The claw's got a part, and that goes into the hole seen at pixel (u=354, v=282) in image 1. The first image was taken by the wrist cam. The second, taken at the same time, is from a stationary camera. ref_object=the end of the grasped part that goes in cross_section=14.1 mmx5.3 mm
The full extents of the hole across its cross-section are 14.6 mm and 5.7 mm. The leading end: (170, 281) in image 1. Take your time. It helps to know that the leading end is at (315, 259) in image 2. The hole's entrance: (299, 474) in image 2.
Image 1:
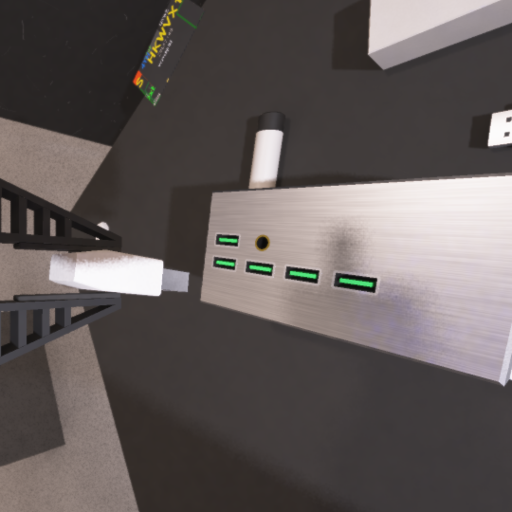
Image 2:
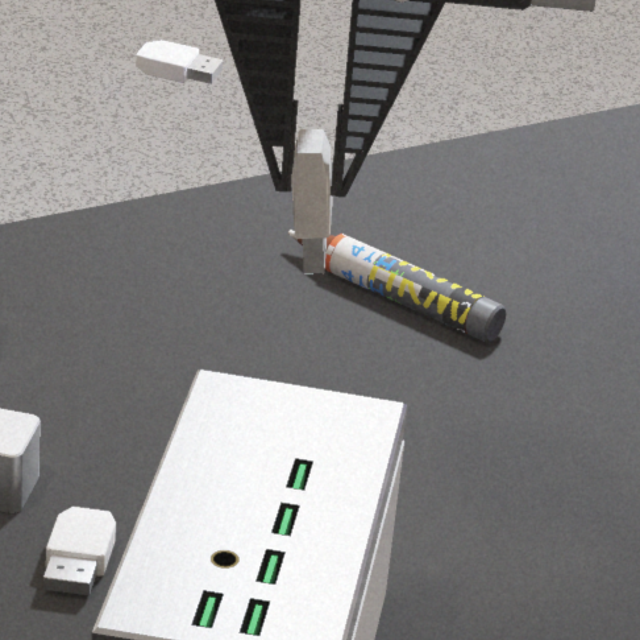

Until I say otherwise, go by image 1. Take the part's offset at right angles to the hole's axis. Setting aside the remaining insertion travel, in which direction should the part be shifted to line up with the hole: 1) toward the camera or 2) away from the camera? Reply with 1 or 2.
1
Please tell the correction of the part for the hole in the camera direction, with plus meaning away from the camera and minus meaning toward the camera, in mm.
-17.1 mm
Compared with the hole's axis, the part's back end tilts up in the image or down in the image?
up
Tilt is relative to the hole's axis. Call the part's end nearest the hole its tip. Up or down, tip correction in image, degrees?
Up 7°
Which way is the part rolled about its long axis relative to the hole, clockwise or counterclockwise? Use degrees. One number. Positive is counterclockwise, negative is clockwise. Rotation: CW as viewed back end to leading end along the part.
8
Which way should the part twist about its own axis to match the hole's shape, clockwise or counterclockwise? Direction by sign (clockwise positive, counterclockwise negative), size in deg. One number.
8
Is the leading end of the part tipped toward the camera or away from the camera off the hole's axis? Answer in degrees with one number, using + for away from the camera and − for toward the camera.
1
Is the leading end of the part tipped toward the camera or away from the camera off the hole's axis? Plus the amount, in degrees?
away, 1 degree
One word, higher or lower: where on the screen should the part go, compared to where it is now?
lower
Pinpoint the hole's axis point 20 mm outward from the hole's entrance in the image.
(332, 283)
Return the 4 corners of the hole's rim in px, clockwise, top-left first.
(335, 272), (377, 278), (375, 293), (333, 286)
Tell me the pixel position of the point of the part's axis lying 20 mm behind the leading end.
(114, 274)
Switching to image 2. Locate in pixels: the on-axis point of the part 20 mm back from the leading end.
(312, 192)
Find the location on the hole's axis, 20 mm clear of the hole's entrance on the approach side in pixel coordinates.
(305, 417)
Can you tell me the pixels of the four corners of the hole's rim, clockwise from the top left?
(294, 457), (314, 460), (305, 491), (284, 488)
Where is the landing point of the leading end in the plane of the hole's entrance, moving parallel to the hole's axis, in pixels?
(292, 511)
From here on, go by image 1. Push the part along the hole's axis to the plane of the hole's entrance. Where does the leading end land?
(309, 278)
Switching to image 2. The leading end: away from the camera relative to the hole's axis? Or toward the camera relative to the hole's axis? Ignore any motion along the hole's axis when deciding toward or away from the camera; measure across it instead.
toward
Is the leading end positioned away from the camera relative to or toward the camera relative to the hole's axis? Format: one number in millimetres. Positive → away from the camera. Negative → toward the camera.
-17.2
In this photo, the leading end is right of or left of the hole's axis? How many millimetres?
left, 1.2 mm
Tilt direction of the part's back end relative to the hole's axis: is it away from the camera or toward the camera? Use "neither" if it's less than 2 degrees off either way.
neither
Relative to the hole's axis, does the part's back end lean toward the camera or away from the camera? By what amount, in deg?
away, 1 degree
